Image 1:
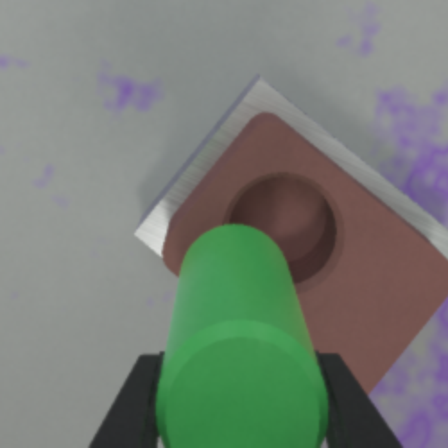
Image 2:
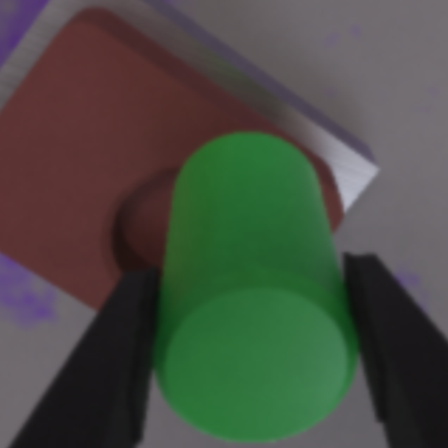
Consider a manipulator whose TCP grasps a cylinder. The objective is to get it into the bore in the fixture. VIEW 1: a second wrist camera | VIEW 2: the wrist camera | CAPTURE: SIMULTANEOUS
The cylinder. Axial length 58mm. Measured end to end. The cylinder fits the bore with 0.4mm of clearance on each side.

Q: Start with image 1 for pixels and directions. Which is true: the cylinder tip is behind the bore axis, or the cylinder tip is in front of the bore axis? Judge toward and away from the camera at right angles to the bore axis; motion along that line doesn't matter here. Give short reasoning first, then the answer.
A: Image 1: tip at (234, 277), bore at (283, 233)
Image 2: tip at (247, 196), bore at (183, 243)
Let g be the gap along the axis, d the offset away from image 1's camera, and s the offset to the right in image 1
s ≈ -16.3 mm
In image 1 it looks 7.6 mm out along the axis: 0.38 g + 0.92 d + 0.12 s = 7.6
In image 2 it looks -11.2 mm out along the axis: 0.45 g - 0.85 d + 0.28 s = -11.2
Solving: g = 2.7 mm, d = 9.3 mm
=> behind
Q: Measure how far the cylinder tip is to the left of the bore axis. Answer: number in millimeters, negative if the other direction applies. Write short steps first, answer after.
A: Tip at (234, 277), bore at (283, 233)
Gap along the axis ≈ 2.7 mm
Pushed straight in, it lands at (234, 273)
Its miss has a component of 54.8 px to the left
Scale that way ≈ 3.37 px/mm
Offset = 54.8 / 3.37 = 16.3 mm
=> 16.3
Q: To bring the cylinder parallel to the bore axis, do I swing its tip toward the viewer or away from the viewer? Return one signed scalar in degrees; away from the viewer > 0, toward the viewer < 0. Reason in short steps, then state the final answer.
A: Tip at (234, 277)
50 mm back along its center line: (240, 388)
If it were straight, that would be at (240, 402)
The difference has a component of 13.8 px toward the viewer
At about 5.19 px/mm, that's 13.8 / 5.19 = 2.7 mm
Its rear end leans asin(2.7 / 50) = 3° that way, so its tip points away from the viewer
=> -3
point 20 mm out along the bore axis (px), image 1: (292, 264)
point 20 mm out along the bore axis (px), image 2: (178, 288)
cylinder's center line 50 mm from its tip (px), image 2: (255, 335)
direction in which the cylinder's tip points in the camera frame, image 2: [-0.08, -0.29, 0.95]
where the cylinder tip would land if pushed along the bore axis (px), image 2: (246, 191)
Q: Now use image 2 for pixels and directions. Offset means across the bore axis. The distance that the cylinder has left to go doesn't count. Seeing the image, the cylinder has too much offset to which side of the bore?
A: The right
